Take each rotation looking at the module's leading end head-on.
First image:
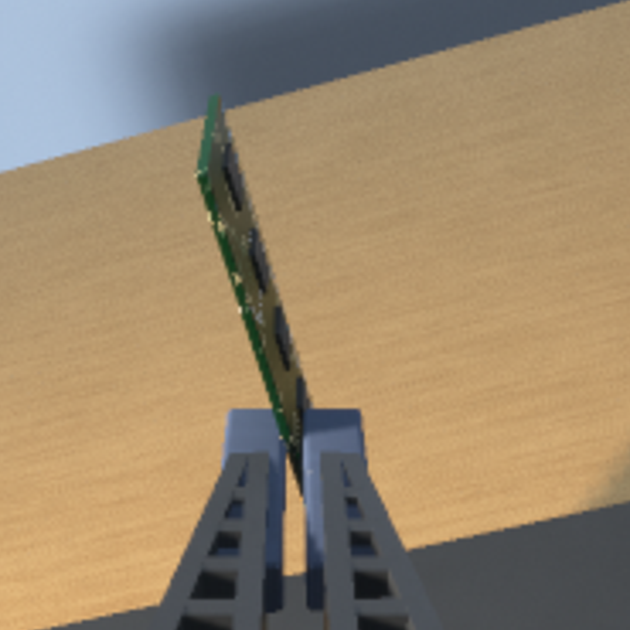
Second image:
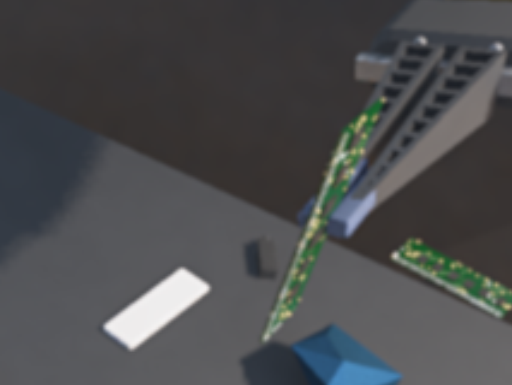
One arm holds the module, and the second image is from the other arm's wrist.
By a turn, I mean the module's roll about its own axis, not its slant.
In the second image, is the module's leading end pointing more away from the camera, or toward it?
Toward

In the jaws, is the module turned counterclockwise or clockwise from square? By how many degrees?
Clockwise, 14°
